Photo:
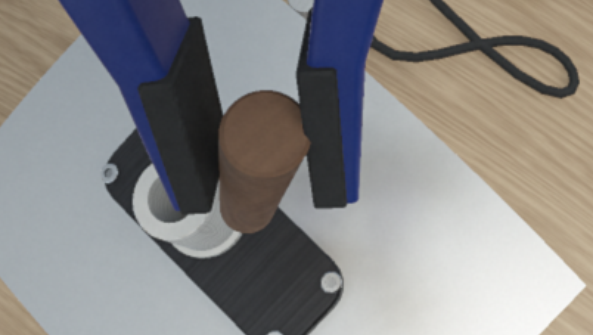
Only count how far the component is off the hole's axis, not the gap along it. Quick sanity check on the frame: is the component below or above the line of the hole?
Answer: Below
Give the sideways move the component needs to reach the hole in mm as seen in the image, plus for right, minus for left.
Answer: -25 mm
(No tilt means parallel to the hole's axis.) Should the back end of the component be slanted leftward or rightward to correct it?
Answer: It should be slanted leftward.
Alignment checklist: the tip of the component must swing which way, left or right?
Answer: right
